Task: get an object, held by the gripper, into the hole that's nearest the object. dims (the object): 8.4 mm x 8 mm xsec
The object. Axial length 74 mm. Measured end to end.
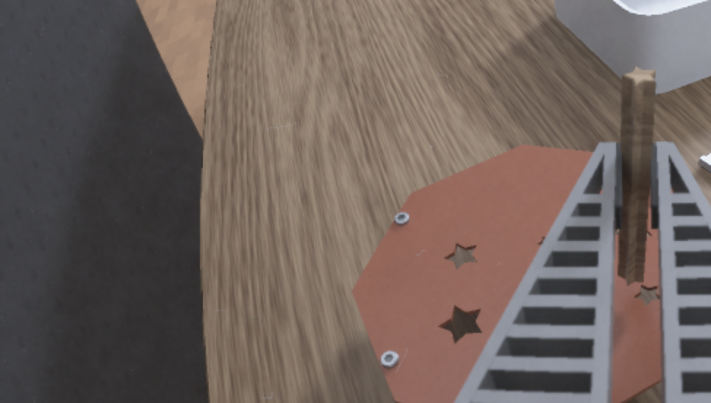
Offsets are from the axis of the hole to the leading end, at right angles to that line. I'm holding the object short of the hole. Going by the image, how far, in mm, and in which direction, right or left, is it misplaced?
4.7 mm, left

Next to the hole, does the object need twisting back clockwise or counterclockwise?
counterclockwise

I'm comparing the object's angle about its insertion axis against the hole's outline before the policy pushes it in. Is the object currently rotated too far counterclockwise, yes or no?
No.

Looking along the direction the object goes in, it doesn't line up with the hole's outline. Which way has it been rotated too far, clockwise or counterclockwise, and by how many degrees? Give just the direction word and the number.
clockwise 10

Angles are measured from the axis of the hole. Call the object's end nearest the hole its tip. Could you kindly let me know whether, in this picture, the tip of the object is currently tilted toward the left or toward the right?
The tip is tilted toward the left.

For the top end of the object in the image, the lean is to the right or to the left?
right

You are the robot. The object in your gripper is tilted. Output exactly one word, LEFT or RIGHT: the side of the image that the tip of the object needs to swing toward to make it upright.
RIGHT

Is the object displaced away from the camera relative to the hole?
Yes

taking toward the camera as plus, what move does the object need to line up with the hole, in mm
+2.1 mm

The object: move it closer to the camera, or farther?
Closer
